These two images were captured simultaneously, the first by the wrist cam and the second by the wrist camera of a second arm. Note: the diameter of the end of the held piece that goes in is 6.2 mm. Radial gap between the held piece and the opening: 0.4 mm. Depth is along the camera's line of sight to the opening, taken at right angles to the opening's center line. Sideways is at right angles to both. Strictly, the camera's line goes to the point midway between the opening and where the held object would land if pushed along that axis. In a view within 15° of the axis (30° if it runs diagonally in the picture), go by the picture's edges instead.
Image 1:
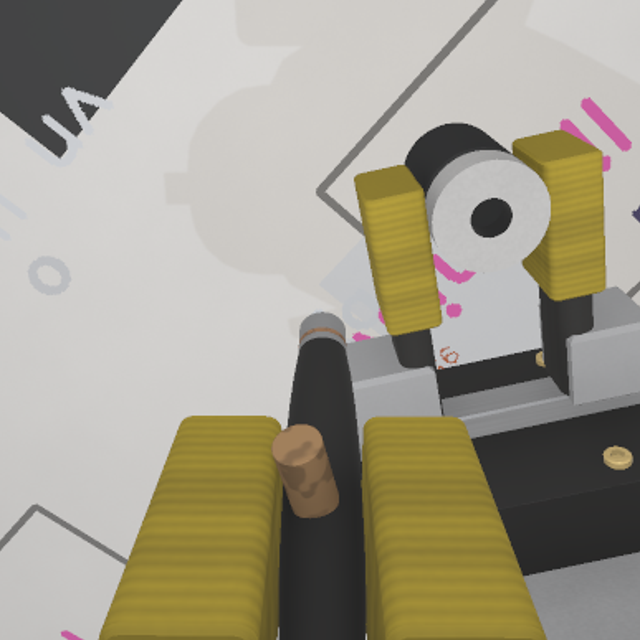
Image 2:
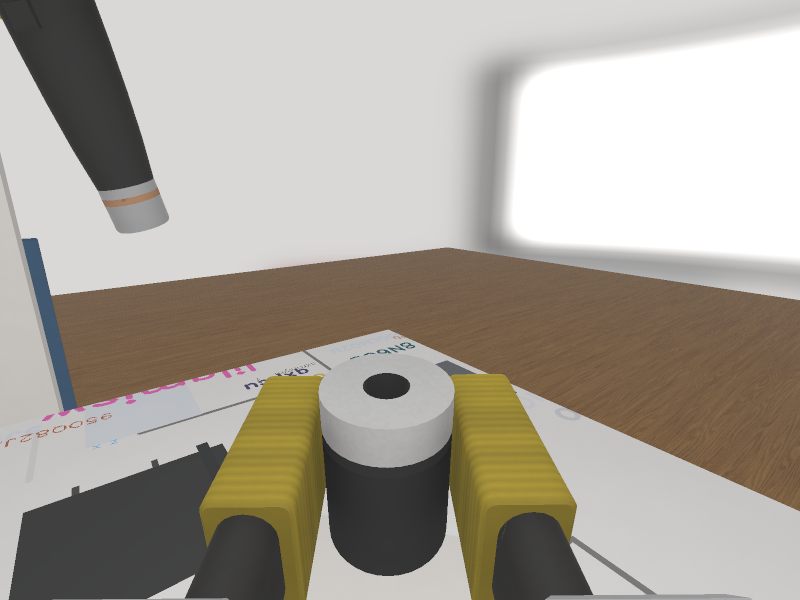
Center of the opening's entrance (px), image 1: (491, 218)
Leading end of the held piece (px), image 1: (322, 329)
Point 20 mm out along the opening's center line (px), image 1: (534, 267)
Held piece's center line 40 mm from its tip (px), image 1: (322, 622)
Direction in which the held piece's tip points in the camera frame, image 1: [0.01, -0.58, 0.81]
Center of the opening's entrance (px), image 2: (386, 385)
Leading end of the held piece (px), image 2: (144, 224)
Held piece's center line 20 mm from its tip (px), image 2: (63, 39)
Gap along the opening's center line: 24.3 mm
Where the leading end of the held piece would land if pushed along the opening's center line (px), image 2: (180, 387)
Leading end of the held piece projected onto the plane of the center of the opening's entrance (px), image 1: (311, 257)
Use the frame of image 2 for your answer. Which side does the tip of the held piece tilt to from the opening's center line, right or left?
Right
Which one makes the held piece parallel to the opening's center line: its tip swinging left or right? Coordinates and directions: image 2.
Left
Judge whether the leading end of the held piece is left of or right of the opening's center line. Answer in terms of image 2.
Left
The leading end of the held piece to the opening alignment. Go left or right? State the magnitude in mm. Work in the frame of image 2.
Right, 29.5 mm
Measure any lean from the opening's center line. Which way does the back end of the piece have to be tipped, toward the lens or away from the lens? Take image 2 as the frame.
Away from the lens
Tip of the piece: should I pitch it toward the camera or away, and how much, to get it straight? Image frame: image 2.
Toward, 7°
